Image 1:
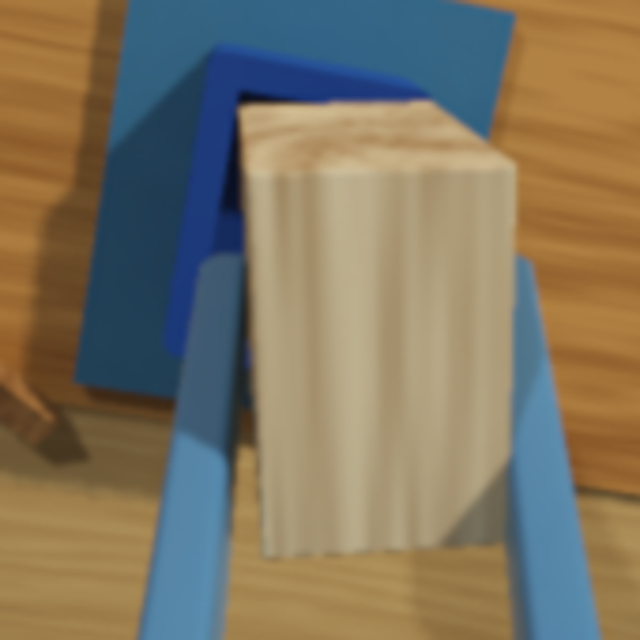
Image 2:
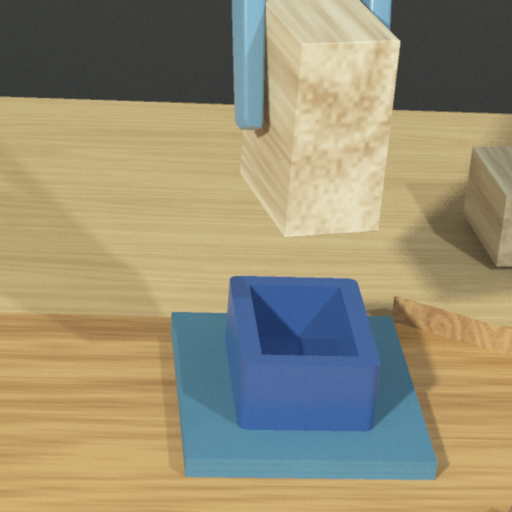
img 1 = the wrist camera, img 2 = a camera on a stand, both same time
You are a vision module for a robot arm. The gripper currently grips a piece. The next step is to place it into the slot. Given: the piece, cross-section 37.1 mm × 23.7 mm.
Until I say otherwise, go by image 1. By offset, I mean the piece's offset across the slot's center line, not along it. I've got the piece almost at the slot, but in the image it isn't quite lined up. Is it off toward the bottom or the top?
top
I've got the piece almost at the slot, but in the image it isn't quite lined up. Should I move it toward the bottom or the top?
bottom
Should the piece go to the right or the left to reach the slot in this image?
The left
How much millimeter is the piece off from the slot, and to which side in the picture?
3 mm to the right
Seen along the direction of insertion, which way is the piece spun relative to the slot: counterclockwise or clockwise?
It's spun counterclockwise.
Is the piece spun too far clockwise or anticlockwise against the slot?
anticlockwise
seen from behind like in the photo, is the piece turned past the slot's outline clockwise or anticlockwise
anticlockwise
